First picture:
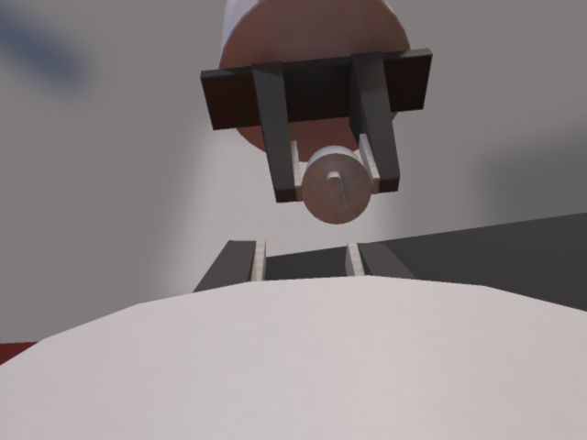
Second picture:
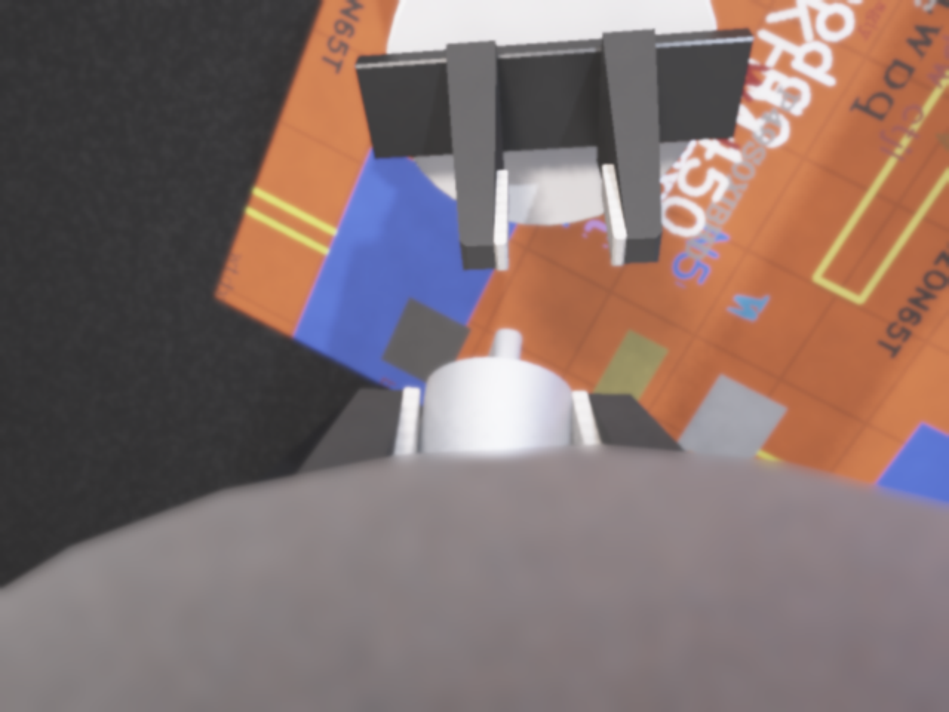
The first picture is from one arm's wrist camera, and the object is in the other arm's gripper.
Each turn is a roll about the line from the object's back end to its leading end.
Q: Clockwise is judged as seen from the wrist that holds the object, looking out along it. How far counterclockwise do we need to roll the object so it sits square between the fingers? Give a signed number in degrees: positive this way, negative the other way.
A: +7
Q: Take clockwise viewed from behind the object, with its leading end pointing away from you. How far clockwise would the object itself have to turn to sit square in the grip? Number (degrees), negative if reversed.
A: -7
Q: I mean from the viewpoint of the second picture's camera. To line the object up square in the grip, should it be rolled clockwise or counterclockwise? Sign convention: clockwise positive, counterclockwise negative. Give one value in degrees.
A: -7
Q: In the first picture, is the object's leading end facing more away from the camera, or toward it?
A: toward
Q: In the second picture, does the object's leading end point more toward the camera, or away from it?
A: away
